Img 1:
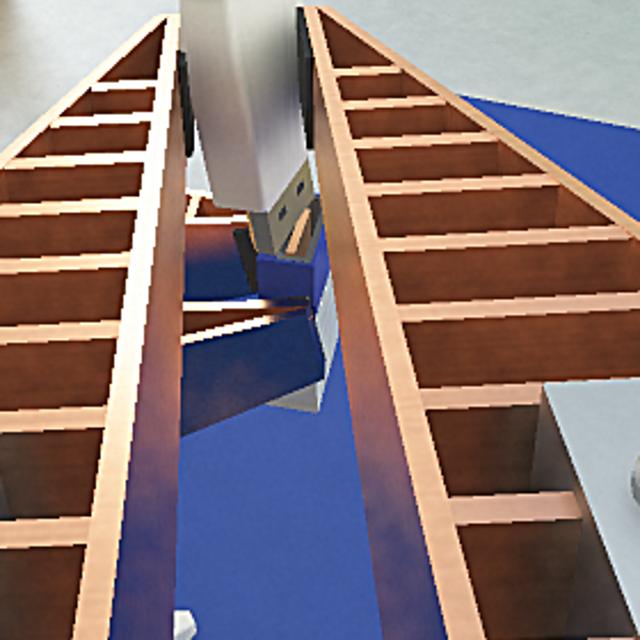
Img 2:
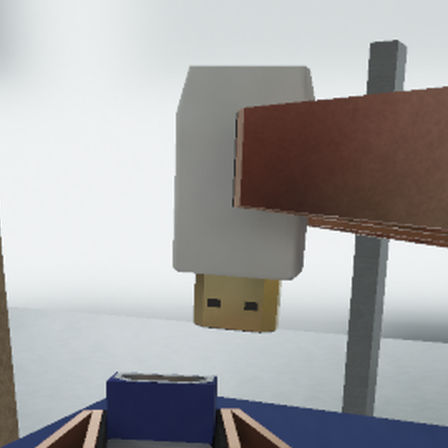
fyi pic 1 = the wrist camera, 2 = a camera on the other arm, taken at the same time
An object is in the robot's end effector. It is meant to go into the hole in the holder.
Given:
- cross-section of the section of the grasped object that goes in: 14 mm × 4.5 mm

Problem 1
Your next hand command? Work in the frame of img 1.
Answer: Swing the object's rear end 7 degrees right, pivoting on its tip. Twist it 11 degrees counterclockwise, as seen from its rear end. Move the object 2.4 mm right and 11.4 mm to the far side. Then guide it straight in.
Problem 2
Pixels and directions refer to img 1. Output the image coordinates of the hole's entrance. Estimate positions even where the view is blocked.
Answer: [298, 225]
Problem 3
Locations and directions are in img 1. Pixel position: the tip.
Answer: [281, 223]
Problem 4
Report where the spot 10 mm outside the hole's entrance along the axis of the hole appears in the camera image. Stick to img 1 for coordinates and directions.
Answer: [296, 171]
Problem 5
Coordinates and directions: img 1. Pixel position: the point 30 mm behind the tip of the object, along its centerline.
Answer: [245, 30]
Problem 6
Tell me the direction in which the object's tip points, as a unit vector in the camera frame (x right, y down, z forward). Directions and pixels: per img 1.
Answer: [0.17, 0.87, 0.46]
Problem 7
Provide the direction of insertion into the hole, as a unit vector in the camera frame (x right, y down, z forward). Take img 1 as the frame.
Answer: [0.06, 0.88, 0.48]
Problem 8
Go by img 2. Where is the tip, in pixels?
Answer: [234, 327]
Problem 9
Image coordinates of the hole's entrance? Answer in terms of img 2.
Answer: [163, 378]
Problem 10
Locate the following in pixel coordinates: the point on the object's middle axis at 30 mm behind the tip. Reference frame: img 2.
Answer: [246, 130]
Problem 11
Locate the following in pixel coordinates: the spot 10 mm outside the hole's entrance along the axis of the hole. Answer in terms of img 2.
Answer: [164, 319]
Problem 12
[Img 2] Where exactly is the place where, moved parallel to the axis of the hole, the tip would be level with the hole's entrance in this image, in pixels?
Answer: [231, 380]
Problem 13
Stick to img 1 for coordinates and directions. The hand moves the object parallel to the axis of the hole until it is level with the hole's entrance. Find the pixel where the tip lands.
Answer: [283, 274]
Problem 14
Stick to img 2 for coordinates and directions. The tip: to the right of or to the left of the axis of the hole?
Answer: right
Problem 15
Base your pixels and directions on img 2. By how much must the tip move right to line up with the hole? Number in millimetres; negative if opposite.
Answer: -11.7
